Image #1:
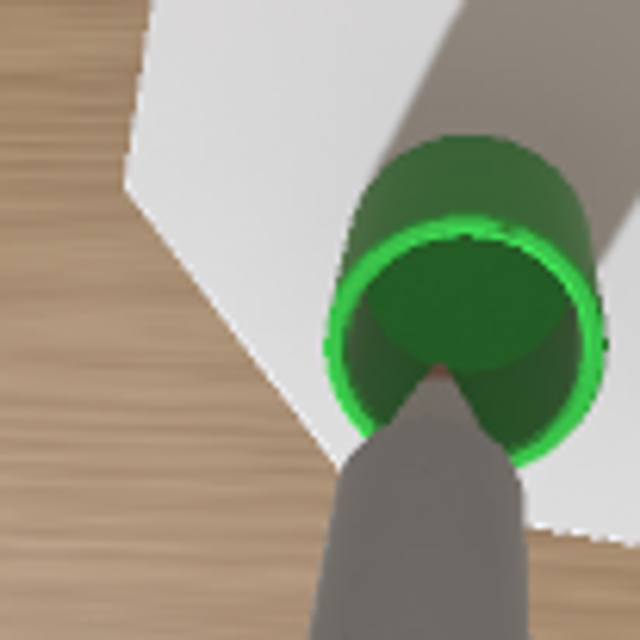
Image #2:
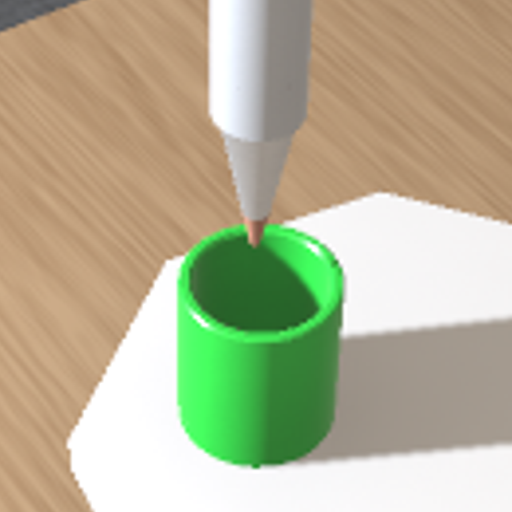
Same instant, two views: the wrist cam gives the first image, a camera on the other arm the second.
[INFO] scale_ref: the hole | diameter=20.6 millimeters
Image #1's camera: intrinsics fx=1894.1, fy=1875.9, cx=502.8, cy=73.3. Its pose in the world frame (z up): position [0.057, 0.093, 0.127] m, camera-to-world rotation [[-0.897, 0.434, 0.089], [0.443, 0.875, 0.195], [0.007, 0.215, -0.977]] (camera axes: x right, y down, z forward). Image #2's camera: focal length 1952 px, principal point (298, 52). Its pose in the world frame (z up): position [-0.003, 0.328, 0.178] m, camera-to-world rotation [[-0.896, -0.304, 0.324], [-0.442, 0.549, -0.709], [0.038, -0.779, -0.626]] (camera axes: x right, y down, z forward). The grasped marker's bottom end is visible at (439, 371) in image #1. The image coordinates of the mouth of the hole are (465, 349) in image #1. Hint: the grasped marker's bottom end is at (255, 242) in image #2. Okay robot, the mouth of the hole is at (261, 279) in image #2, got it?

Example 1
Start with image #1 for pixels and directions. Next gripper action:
It's lined up and straight, so guide it straight in.
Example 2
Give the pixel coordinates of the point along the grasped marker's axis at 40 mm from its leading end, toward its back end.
(421, 603)
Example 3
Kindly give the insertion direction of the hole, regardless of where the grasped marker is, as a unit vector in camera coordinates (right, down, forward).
[-0.01, -0.21, 0.98]
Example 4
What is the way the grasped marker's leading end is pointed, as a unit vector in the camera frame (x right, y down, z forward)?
[0.00, -0.22, 0.98]
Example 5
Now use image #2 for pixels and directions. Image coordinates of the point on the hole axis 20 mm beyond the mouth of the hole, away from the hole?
(265, 179)
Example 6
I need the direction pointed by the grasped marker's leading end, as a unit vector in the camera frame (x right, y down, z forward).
[-0.03, 0.78, 0.63]
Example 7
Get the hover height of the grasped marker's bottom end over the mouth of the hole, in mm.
5.8 mm
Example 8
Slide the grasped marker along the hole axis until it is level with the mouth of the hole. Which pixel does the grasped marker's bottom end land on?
(254, 270)
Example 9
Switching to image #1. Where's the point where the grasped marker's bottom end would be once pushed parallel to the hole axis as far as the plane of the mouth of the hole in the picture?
(441, 346)
